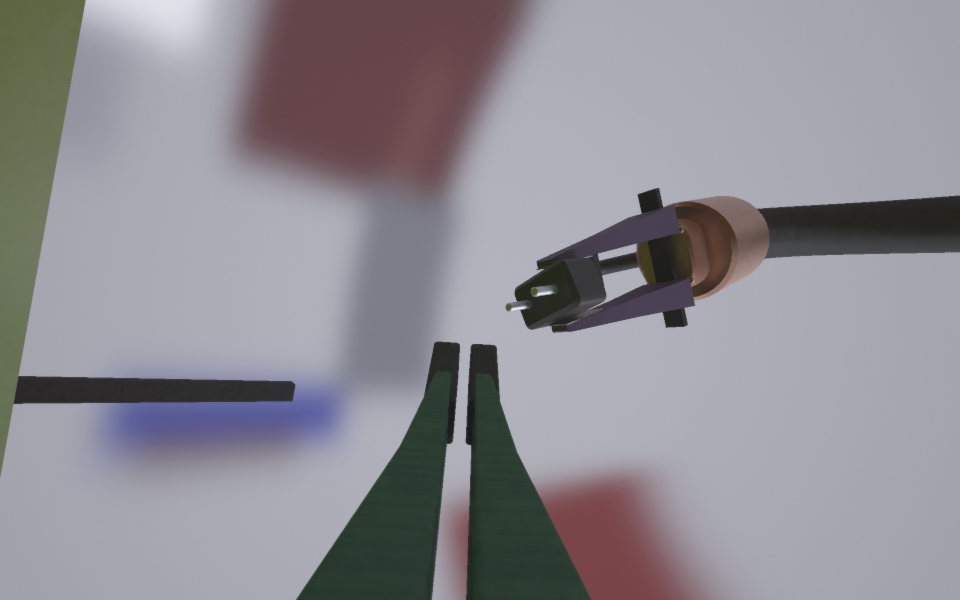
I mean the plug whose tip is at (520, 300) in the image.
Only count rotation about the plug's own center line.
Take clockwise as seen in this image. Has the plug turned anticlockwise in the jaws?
Yes

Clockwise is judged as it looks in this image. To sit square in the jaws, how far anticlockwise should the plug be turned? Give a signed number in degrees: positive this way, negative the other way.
-17

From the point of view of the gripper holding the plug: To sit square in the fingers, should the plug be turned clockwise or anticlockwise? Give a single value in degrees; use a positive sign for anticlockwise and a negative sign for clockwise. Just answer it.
+17
